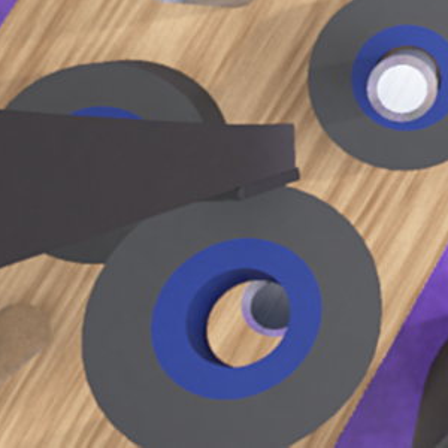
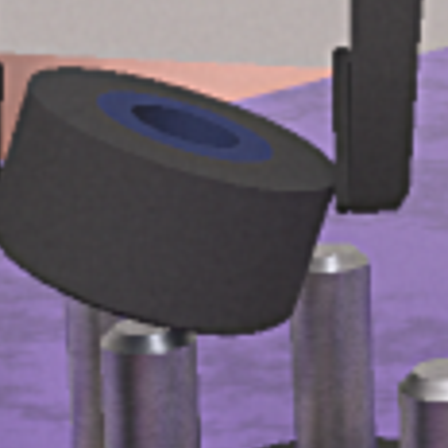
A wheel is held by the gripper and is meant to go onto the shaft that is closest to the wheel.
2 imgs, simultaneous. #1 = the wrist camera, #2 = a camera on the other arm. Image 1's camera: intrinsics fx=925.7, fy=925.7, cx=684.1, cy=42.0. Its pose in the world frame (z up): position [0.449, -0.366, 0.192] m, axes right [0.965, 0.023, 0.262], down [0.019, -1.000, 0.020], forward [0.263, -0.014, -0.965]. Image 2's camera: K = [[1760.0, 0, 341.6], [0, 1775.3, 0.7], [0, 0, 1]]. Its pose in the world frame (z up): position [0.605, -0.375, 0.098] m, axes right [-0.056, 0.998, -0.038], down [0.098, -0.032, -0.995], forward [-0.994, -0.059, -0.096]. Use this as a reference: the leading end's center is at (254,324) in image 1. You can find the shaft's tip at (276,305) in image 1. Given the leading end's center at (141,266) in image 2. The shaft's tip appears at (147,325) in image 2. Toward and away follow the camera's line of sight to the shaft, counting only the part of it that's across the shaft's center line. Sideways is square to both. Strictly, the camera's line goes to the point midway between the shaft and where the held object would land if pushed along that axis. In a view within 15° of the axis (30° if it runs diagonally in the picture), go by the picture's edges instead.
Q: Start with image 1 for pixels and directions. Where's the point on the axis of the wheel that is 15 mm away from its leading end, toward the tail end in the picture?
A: (239,317)

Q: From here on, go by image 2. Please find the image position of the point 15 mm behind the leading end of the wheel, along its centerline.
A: (183,132)

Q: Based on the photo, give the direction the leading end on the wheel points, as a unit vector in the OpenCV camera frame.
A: [-0.31, 0.94, 0.15]

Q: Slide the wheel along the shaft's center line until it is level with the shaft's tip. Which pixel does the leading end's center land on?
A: (143,320)

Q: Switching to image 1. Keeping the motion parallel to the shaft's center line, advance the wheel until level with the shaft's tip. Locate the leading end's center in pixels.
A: (262,311)

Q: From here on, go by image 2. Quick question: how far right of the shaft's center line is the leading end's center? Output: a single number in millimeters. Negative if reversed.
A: -0.4

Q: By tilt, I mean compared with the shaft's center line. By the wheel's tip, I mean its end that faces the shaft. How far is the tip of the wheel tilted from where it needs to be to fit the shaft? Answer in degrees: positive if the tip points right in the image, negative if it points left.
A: -19.7°

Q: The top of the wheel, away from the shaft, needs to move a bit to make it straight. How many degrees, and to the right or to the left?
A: 19.7° to the left

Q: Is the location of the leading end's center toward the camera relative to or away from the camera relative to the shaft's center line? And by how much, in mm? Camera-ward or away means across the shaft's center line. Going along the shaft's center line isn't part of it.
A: Away, 2.0 mm

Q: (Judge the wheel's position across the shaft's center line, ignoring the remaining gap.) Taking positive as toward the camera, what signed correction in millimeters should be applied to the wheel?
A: +2.0 mm

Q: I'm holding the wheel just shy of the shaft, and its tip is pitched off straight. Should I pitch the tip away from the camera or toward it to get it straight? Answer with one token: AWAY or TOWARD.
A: TOWARD
